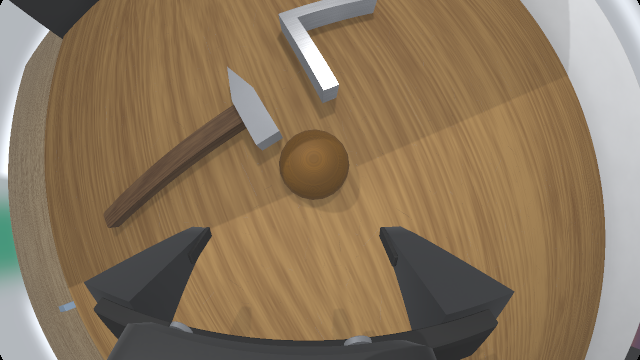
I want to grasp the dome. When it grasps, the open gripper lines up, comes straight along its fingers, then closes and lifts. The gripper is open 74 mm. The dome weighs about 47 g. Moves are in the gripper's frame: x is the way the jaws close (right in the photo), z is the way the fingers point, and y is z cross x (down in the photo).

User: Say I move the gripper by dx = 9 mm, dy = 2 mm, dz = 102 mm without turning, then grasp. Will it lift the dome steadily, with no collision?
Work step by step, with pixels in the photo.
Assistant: Open fingertips: (270, 166) and (357, 165)
Their height above the table: 28 mm
Way in: clear.
The fingers overlap it by 6 mm from their tips.
They meet a corner or a slope.
That's too steep for friction to hold.
Answer: No

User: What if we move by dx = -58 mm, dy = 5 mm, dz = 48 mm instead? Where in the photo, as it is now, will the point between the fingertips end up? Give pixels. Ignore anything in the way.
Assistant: (213, 197)

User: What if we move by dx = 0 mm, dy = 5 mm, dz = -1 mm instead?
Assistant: (293, 245)
